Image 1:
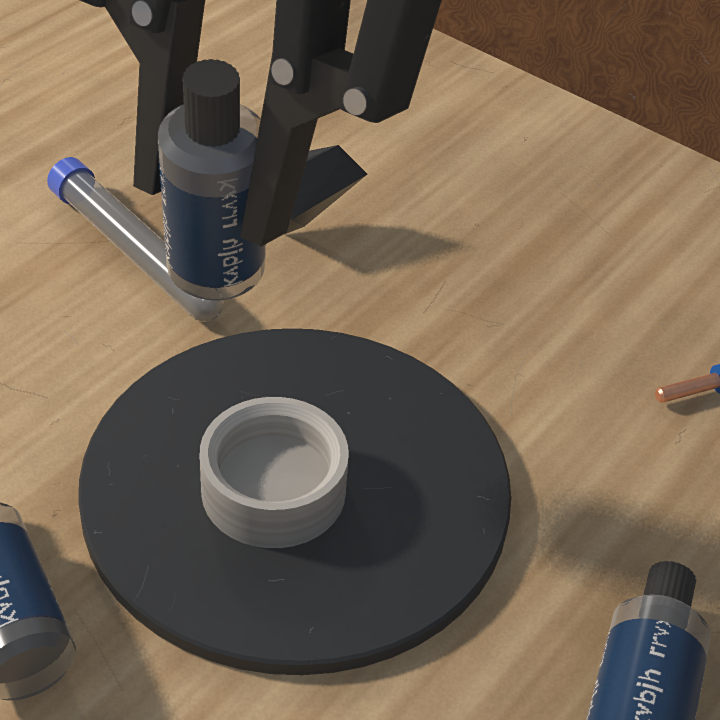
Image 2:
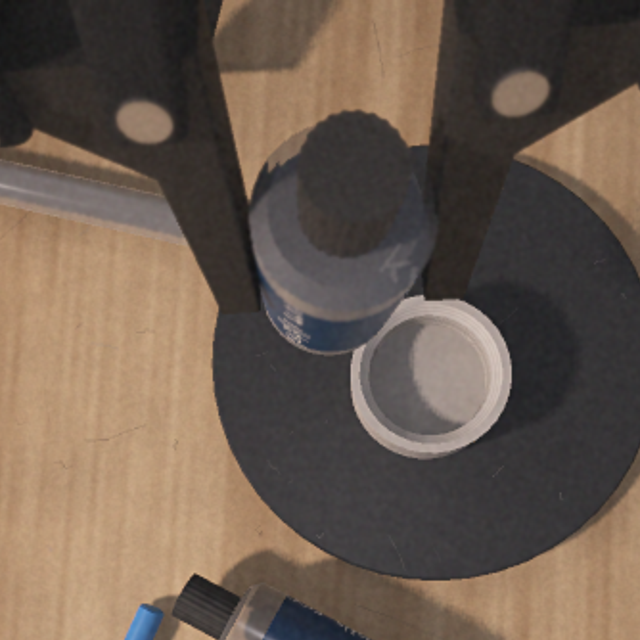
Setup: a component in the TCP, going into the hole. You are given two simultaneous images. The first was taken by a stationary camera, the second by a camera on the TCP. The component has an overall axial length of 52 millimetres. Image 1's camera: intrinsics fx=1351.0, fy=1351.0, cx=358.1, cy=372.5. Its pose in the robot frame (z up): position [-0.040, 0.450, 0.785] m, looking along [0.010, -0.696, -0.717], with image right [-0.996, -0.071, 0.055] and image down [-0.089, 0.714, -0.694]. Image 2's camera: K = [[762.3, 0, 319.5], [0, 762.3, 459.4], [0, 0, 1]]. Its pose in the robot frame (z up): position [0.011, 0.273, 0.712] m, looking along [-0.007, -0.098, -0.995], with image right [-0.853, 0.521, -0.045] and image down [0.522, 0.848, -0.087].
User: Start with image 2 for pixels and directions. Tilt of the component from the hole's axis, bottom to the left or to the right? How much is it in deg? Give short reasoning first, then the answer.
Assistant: Bottom at (328, 291)
50 mm back along its center line: (353, 174)
If it were straight, that would be at (309, 125)
The difference has a component of 43.9 px to the right
At about 10.87 px/mm, that's 43.9 / 10.87 = 4.0 mm
Its upper end leans asin(4.0 / 50) = 5° that way, so its bottom points to the left
So: 5° left
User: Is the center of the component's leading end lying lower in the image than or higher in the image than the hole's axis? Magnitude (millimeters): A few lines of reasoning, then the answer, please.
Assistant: Bottom at (328, 291), hole at (430, 373)
Gap along the axis ≈ 39.5 mm
Pushed straight in, it lands at (334, 349)
Its miss has a component of 24.2 px toward the top of the picture
Scale that way ≈ 4.73 px/mm
Offset = 24.2 / 4.73 = 5.1 mm
So: 5.1 mm higher
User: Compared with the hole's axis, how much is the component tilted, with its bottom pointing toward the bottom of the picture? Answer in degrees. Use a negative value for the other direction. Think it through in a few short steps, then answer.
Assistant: Bottom at (328, 291)
50 mm back along its center line: (353, 174)
If it were straight, that would be at (309, 125)
The difference has a component of 48.1 px toward the bottom of the picture
At about 10.44 px/mm, that's 48.1 / 10.44 = 4.6 mm
Its upper end leans asin(4.6 / 50) = 5° that way, so its bottom points toward the top of the picture
So: -5
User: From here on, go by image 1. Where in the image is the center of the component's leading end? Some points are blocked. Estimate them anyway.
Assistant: (216, 269)
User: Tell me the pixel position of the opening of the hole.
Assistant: (274, 451)
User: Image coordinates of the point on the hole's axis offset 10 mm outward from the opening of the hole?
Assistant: (274, 421)
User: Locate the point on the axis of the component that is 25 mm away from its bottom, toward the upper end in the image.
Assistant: (214, 184)
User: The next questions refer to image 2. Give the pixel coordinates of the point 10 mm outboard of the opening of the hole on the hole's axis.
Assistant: (435, 362)
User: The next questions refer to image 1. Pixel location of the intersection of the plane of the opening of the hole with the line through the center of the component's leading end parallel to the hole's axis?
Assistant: (219, 397)
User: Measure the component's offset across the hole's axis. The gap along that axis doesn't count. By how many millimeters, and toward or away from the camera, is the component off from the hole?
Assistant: 16.6 mm away from the camera.
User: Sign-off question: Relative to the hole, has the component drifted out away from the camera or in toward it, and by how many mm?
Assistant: Out away from the camera, 16.6 mm
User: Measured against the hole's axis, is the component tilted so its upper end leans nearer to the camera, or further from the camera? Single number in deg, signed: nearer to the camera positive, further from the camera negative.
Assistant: 7
